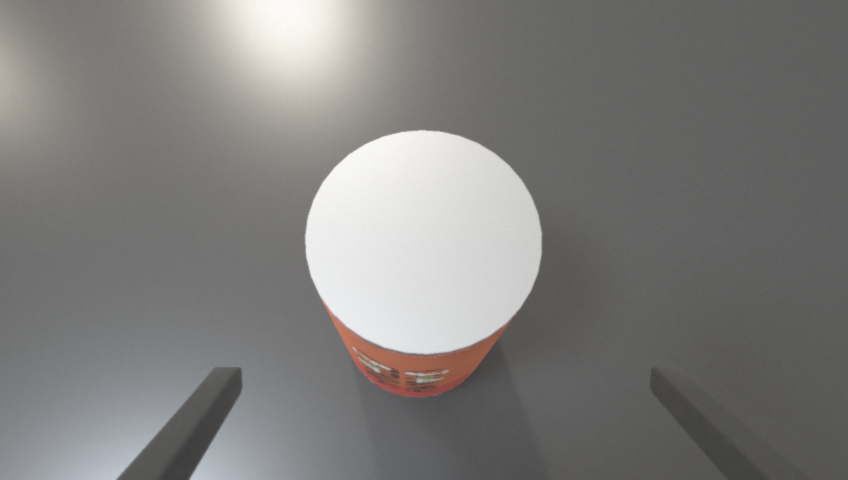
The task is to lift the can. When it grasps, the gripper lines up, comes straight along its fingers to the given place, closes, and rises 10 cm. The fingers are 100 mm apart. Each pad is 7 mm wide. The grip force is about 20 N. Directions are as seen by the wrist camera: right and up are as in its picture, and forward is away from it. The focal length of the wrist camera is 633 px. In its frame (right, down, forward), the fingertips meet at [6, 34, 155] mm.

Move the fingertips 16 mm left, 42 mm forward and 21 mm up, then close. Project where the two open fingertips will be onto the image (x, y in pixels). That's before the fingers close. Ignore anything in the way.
[228, 280] and [551, 281]

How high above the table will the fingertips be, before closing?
98 mm

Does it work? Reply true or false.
true

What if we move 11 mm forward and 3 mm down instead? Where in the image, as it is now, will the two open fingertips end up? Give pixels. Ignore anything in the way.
[254, 381] and [635, 380]

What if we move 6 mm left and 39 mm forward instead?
[260, 350] and [586, 350]

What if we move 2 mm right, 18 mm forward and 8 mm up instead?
[268, 334] and [634, 334]

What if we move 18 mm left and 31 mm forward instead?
[209, 355] and [550, 354]

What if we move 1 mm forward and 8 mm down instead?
[243, 410] and [648, 409]

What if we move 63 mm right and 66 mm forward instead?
[478, 337] and [762, 337]
